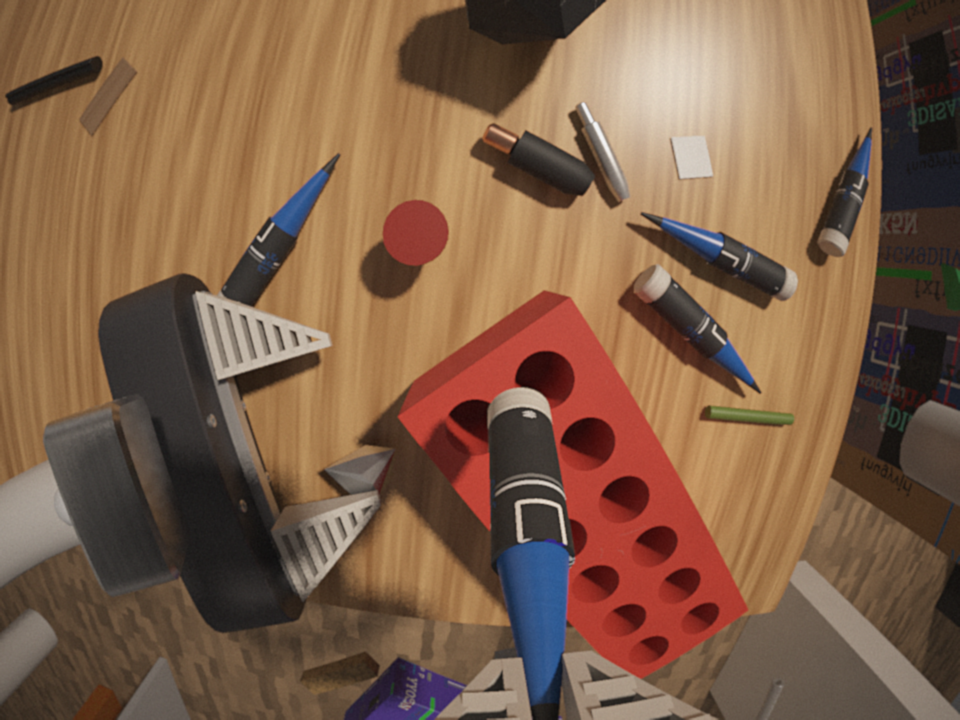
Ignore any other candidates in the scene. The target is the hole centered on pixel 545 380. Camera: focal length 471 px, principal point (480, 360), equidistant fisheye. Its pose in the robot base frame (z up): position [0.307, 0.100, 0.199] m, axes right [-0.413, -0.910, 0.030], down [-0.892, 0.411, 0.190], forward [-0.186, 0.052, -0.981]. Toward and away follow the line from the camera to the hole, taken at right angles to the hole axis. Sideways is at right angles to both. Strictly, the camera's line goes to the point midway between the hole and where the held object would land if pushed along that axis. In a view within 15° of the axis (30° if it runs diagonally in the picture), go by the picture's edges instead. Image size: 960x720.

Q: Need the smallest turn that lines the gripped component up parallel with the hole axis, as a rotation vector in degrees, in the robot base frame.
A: [10, 19, 0]

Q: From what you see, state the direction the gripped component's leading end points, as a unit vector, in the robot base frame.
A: [0.32, -0.18, -0.93]

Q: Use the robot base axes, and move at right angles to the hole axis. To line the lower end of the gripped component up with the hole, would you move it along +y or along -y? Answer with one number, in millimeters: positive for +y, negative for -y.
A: -11.2

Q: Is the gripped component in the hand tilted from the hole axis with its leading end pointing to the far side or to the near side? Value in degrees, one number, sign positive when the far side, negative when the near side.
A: -18

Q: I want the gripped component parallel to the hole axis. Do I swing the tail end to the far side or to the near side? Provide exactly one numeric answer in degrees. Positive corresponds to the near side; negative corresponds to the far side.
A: 18

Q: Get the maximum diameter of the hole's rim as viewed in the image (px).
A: 61

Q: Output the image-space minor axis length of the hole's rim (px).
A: 58

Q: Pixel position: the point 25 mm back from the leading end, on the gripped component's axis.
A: (525, 480)

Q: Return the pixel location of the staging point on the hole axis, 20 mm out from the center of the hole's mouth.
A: (556, 397)

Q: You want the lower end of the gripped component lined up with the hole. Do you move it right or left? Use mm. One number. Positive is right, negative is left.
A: 10.9

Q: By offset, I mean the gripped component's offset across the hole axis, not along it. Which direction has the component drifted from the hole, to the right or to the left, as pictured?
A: It has drifted to the left.

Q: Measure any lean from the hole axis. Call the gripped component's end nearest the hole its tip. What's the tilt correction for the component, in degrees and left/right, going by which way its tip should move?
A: 12° left

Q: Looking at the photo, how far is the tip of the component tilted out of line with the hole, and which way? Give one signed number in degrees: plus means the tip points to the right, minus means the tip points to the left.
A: 12°

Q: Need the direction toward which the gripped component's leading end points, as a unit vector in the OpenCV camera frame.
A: [0.00, -0.54, 0.84]

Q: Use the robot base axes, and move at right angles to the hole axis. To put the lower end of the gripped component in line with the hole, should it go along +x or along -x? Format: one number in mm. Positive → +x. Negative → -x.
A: -4.1

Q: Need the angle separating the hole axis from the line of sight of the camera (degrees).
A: 17

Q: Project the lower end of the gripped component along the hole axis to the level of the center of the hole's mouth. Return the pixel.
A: (508, 383)

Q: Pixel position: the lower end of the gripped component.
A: (518, 410)
